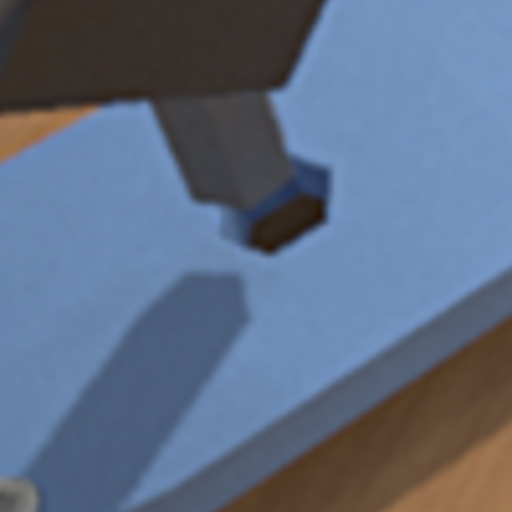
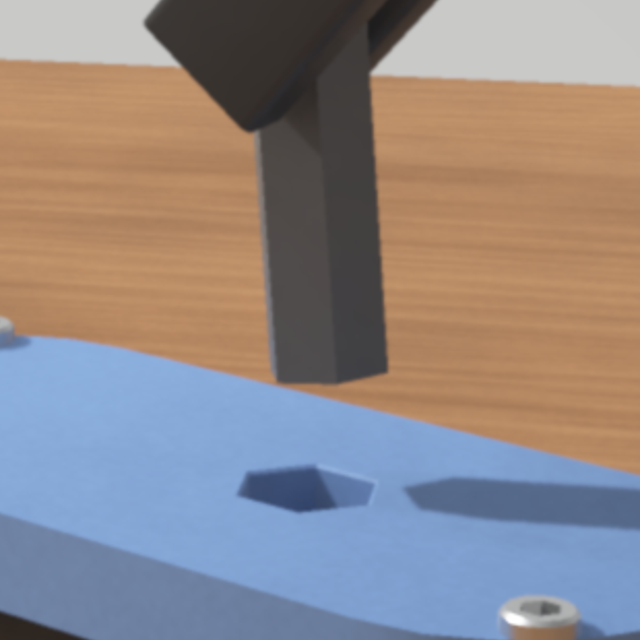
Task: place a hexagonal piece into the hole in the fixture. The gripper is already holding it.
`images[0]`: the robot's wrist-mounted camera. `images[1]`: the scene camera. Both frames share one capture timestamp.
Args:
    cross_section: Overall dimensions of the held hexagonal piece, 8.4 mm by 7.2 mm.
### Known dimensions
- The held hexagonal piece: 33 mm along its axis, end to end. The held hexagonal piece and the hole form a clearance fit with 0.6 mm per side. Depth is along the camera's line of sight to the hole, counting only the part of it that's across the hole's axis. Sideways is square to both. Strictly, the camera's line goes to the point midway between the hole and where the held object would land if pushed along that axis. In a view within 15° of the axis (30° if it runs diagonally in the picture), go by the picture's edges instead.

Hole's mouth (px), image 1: [274, 203]
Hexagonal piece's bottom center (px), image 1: [239, 167]
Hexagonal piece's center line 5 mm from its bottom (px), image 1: [224, 129]
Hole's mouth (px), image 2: [308, 487]
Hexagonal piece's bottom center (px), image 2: [329, 371]
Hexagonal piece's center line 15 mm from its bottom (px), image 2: [313, 142]
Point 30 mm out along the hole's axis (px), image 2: [321, 34]
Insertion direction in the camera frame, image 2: [-0.01, 0.94, 0.33]
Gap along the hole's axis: 8 mm
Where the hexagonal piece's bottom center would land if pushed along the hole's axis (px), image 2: [325, 485]
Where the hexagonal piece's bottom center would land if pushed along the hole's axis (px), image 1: [272, 216]

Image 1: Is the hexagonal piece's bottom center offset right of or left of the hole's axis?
Left

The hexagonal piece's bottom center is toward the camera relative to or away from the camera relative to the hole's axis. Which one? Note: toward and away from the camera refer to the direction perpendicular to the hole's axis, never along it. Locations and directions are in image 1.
Toward

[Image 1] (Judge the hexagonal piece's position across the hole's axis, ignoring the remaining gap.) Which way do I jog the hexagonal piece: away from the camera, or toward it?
away

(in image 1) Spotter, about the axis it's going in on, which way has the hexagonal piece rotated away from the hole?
Counterclockwise

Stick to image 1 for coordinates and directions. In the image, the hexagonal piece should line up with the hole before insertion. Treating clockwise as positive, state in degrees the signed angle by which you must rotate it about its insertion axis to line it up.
+13.7°
